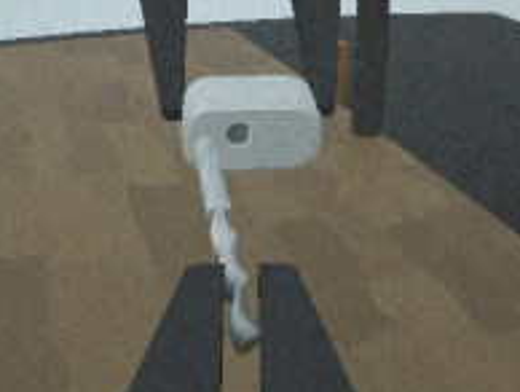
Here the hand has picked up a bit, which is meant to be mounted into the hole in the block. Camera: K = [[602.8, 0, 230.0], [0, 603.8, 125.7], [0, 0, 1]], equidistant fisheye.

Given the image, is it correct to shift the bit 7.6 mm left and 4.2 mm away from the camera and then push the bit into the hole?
Not yet. That move goes the wrong way. Tilt the bit's back end 6° left, pivoting on its leading end. Move the bit 7.6 mm right and 4.2 mm away from the camera. Then push it straight in.
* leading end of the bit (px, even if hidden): (204,144)
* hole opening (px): (238,135)
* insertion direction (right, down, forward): [-0.03, -0.43, 0.90]
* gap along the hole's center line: 11.8 mm
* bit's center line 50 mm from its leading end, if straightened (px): (202,312)
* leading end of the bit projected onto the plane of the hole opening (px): (204,120)
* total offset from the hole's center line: 8.7 mm
